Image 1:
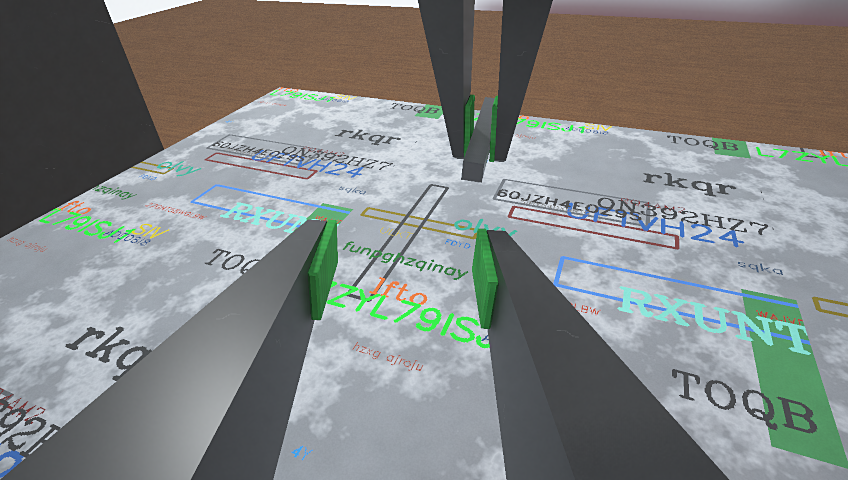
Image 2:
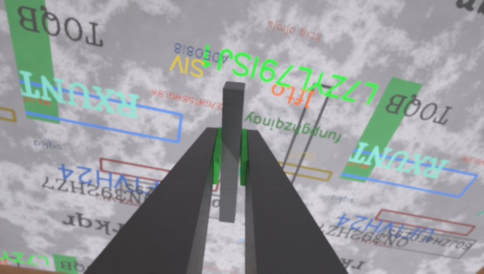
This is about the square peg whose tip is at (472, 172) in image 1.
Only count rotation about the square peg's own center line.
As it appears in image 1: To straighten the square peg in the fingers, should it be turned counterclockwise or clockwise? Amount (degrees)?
4.6° counterclockwise
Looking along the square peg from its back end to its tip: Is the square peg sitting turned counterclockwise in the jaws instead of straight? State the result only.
Yes
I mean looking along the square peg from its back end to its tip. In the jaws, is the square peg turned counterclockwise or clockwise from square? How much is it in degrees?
4.6° counterclockwise
